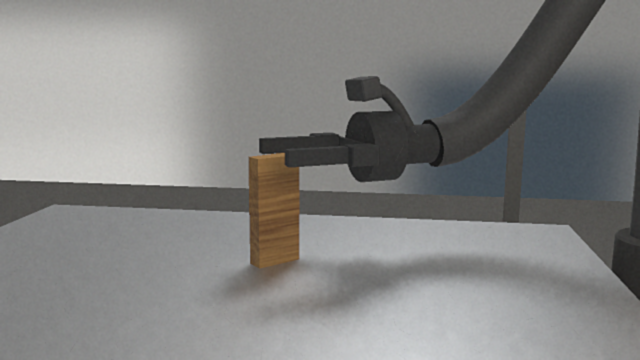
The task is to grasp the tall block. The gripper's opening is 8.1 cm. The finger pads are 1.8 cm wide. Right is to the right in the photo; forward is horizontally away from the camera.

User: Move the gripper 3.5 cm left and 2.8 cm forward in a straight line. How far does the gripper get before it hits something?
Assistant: About 3.0 cm
